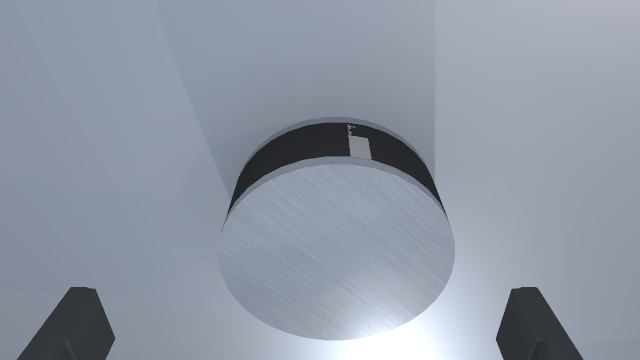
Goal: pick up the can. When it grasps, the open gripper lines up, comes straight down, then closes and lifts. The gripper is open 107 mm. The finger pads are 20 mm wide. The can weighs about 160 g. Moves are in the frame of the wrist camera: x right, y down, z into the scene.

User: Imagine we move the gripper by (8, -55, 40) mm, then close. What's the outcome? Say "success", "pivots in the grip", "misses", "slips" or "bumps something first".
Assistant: slips

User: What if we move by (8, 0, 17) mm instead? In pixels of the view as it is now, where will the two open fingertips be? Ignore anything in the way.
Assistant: (159, 298) and (506, 298)

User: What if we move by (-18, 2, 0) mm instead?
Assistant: (38, 321) and (433, 321)
